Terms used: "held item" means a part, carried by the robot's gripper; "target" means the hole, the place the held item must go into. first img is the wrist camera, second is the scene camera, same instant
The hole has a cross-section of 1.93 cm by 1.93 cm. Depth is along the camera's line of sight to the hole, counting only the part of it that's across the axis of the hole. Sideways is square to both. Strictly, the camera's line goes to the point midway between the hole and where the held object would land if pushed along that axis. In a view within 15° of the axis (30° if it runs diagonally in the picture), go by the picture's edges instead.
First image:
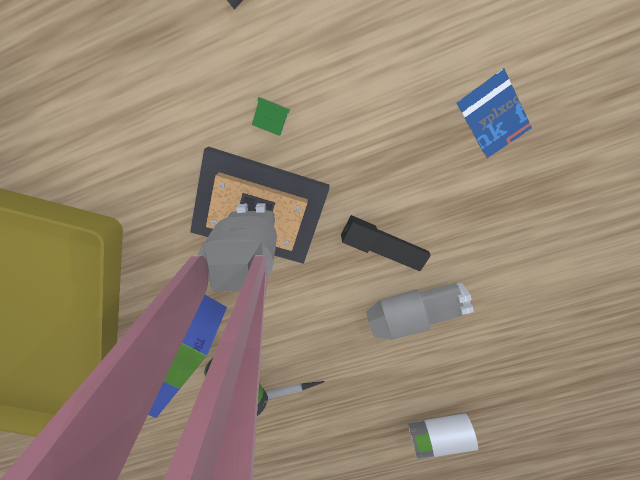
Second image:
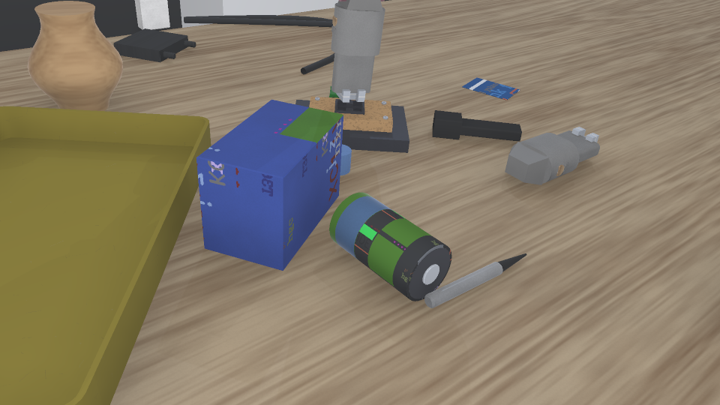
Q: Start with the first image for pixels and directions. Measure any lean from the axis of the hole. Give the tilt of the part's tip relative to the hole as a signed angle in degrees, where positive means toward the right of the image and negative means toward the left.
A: -2.1°

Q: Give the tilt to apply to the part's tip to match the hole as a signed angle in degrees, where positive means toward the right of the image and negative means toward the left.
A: +2.1°

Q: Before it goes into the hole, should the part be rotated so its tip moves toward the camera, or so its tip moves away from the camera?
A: It should be rotated so its tip moves toward the camera.

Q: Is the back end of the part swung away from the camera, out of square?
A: No

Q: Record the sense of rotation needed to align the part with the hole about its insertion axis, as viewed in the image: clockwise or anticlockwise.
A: clockwise

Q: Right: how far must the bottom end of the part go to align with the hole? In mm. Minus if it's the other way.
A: 0.4
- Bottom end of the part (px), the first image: [253, 215]
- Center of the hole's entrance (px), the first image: [254, 213]
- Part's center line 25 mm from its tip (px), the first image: [248, 229]
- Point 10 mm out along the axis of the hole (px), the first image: [252, 218]
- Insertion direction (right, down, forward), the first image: [0.00, -0.43, 0.90]
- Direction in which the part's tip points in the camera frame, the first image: [-0.06, -0.40, 0.91]
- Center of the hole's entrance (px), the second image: [349, 105]
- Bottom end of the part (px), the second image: [350, 98]
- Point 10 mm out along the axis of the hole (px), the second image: [350, 93]
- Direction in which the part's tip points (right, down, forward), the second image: [-0.12, 0.86, 0.50]
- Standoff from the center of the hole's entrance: 5.9 mm
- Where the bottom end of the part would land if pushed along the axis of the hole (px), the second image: [349, 105]
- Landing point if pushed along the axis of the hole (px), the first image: [254, 212]
